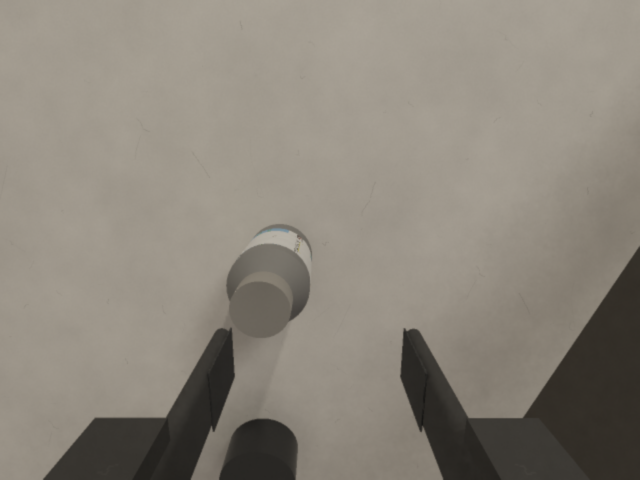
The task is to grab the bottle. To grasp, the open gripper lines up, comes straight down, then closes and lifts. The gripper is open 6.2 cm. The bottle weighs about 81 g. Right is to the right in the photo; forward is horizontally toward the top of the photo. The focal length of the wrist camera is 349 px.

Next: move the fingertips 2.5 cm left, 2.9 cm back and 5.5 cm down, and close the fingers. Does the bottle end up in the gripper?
No.

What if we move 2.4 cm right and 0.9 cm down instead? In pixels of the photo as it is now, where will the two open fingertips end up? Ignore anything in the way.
[298, 339] and [456, 340]

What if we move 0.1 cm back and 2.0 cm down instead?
[245, 328] and [390, 328]

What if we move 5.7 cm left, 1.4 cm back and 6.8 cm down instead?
[161, 308] and [271, 308]

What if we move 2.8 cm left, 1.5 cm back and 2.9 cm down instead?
[189, 347] and [324, 347]
